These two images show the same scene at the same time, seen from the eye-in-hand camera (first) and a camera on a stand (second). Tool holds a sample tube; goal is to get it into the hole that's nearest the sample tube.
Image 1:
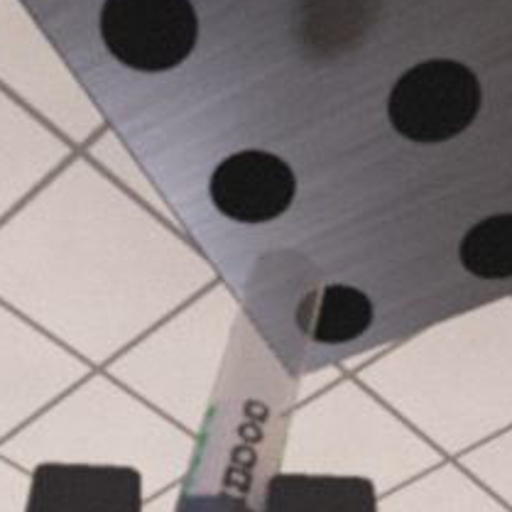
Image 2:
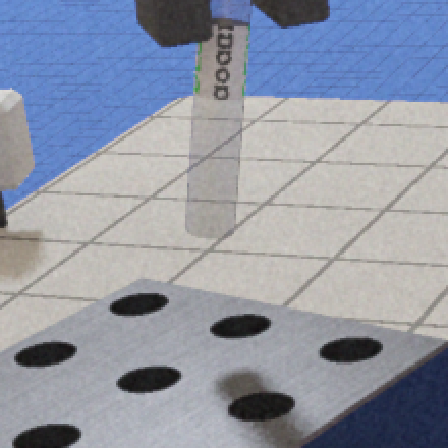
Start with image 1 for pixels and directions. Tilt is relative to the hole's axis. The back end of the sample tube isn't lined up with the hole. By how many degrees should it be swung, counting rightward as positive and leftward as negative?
+12°
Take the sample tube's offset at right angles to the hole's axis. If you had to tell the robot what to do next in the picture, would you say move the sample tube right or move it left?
I'd say move it left.
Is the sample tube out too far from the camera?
No
